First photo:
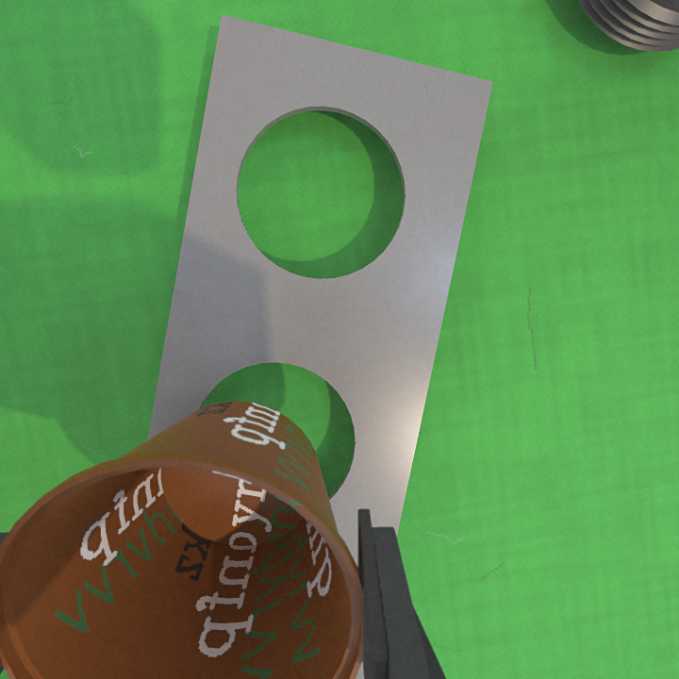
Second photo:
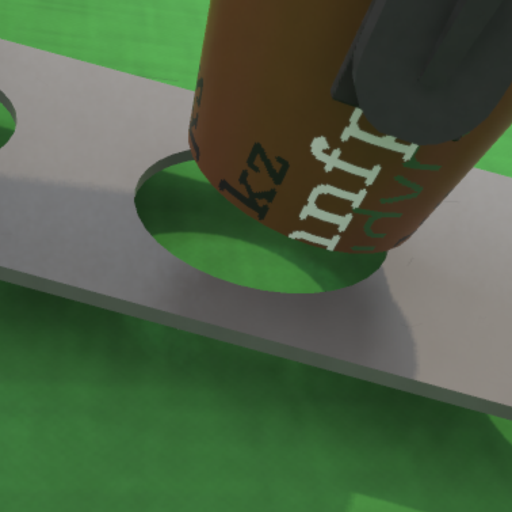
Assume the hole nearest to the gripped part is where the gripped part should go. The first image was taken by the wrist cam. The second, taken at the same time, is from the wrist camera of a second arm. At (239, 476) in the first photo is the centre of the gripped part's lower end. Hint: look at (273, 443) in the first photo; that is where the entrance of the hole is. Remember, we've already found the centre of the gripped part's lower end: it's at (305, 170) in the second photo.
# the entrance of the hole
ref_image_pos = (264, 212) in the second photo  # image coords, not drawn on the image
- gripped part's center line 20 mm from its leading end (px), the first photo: (219, 527)
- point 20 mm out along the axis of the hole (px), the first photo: (267, 468)
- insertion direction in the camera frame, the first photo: [-0.07, -0.07, 1.00]
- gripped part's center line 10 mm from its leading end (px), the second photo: (329, 122)
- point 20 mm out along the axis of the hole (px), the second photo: (287, 115)
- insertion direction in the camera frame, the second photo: [-0.21, 0.79, 0.57]
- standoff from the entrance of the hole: 14.3 mm
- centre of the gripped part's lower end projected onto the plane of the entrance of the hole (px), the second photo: (287, 239)
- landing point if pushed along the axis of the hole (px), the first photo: (247, 458)
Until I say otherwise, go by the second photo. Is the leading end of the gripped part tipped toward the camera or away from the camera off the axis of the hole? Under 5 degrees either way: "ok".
ok
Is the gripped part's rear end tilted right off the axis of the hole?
yes
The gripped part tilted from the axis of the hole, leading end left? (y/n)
yes
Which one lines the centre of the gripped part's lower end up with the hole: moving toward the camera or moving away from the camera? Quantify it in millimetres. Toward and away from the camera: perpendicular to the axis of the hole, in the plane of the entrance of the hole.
away, 6.9 mm
